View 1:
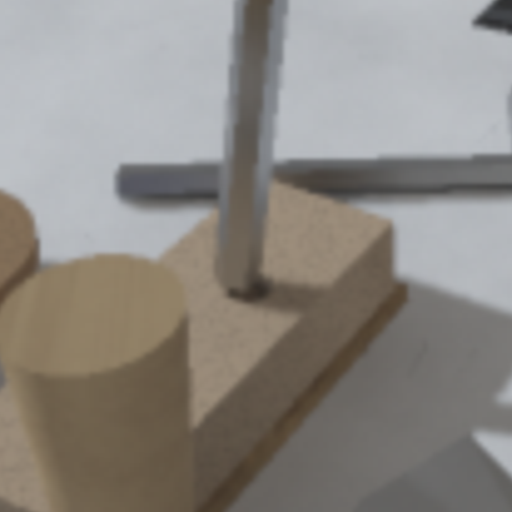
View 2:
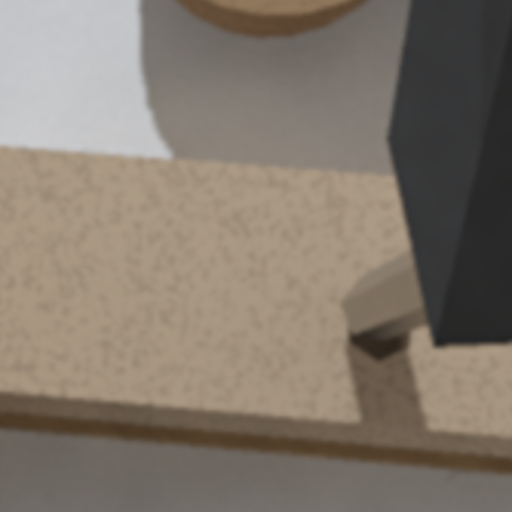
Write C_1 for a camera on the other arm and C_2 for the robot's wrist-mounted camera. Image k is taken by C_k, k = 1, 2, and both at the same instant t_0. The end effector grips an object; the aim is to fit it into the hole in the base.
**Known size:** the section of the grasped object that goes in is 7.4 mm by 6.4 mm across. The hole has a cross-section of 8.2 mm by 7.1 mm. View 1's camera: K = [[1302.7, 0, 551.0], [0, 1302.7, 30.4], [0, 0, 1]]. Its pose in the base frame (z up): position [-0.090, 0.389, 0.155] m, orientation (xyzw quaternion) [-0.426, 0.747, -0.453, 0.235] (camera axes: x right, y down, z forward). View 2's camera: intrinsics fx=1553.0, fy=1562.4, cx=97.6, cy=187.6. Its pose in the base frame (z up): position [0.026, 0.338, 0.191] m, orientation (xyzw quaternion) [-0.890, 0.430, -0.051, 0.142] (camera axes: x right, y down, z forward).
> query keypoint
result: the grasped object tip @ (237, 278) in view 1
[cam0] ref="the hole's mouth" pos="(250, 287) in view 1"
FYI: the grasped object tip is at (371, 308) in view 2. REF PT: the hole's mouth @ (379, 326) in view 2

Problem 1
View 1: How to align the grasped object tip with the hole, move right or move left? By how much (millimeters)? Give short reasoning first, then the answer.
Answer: Tip at (237, 278), hole at (250, 287)
Gap along the axis ≈ 2.3 mm
Pushed straight in, it lands at (238, 289)
Its miss has a component of 12.1 px left
Scale that way ≈ 6.5 px/mm
Offset = 12.1 / 6.5 = 1.9 mm
Final answer: 1.9 mm right
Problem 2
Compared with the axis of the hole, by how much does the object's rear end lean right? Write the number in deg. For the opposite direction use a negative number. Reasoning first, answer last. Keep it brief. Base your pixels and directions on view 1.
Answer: Tip at (237, 278)
30 mm back along its center line: (251, 118)
If it were straight, that would be at (220, 117)
The difference has a component of 30.6 px right
At about 7.01 px/mm, that's 30.6 / 7.01 = 4.4 mm
Its rear end leans asin(4.4 / 30) = 8° that way, so its tip points left
Final answer: 8
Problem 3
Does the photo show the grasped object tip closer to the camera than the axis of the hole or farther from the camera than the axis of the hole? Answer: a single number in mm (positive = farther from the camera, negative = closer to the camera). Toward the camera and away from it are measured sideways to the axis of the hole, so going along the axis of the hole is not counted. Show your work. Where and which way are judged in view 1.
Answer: View 1: tip at (237, 278), hole at (250, 287)
View 2: tip at (371, 308), hole at (379, 326)
Let g be the gap along the axis, d the offset away from view 1's camera, and s the offset to the right in view 1
s ≈ -1.9 mm
In view 1 it looks 1.7 mm out along the axis: 0.78 g + 0.63 d = 1.7
In view 2 it looks 1.1 mm out along the axis: 0.25 g + 0.91 d - 0.33 s = 1.1
Solving: g = 2.3 mm, d = -0.1 mm
Final answer: -0.1
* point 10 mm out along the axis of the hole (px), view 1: (245, 236)
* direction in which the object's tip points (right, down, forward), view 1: [-0.18, 0.87, 0.46]
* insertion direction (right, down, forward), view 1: [-0.03, 0.88, 0.48]
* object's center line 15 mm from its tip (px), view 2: (401, 295)
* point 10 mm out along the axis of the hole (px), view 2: (393, 306)
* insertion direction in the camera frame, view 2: [0.03, 0.30, 0.95]
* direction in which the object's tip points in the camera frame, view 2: [-0.03, 0.17, 0.99]
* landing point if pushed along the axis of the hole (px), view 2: (368, 313)
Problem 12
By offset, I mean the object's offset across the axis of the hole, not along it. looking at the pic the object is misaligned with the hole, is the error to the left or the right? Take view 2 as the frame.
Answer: to the left
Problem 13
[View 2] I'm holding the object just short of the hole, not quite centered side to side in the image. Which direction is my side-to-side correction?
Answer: Rightward.
